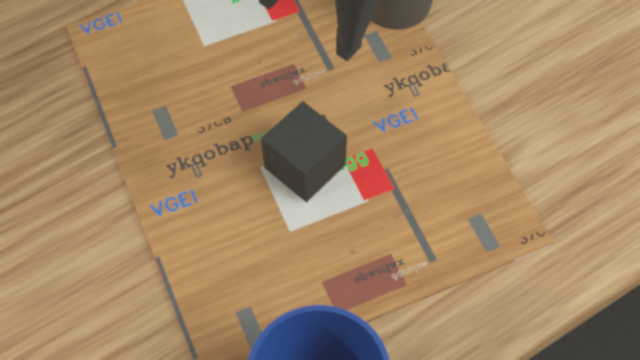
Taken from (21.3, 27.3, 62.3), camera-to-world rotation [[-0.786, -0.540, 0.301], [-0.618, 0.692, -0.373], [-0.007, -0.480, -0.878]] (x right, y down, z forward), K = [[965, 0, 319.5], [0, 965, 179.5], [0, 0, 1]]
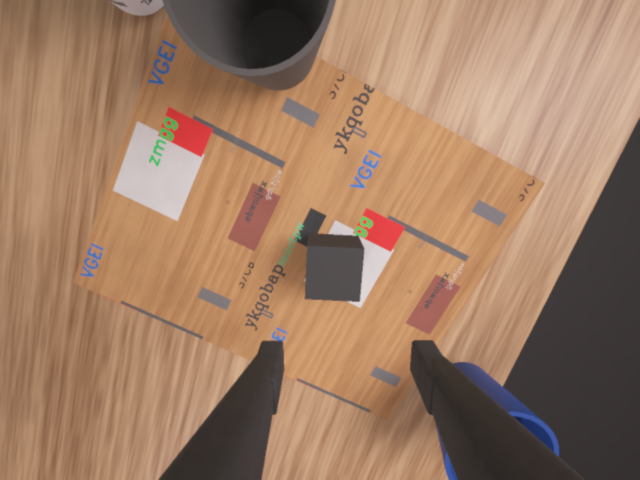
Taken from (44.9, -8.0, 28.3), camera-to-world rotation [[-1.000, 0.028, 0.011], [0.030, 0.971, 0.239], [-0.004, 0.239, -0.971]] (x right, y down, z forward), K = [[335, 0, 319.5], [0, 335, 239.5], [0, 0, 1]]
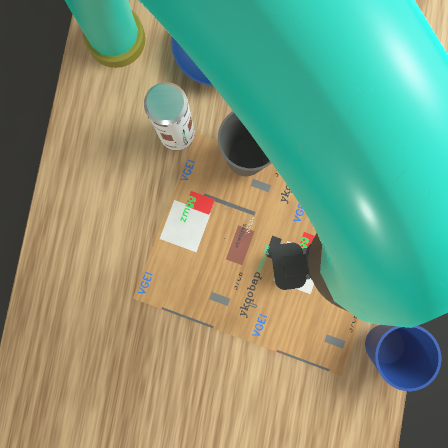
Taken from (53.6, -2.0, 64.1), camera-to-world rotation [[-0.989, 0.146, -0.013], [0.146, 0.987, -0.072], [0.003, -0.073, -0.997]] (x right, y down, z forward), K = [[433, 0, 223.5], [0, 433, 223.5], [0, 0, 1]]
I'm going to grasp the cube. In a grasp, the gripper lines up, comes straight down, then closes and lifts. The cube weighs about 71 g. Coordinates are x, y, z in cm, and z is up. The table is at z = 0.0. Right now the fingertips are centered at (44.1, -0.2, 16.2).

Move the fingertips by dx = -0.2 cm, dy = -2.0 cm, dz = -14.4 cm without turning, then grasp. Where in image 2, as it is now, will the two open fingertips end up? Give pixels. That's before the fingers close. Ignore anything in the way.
(304, 231) and (367, 230)

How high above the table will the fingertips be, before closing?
1.8 cm

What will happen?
It slips out as the fingers close.

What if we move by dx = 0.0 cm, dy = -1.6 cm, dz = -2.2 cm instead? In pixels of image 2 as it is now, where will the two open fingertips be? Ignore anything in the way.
(287, 297) and (399, 297)

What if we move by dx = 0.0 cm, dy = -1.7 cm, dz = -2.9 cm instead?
(288, 288) and (395, 287)
